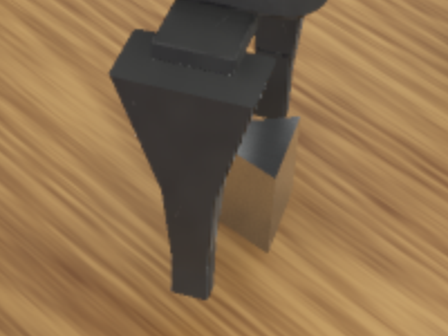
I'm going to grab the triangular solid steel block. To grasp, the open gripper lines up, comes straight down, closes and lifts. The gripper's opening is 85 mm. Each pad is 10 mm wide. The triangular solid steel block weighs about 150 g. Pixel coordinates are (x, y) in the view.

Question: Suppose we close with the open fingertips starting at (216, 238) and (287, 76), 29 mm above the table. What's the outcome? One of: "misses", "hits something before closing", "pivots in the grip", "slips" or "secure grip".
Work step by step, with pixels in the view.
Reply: Way in: clear.
The fingers overlap it by 6 mm from their tips.
Width at the pads: 26 mm
Once gripped, the pads press on it about 25° from head-on.
Weight: about 150 g
Center of mass: (252, 178), 0 mm horizontally from the middle of where it's gripped
The pads can hold that.
Answer: secure grip
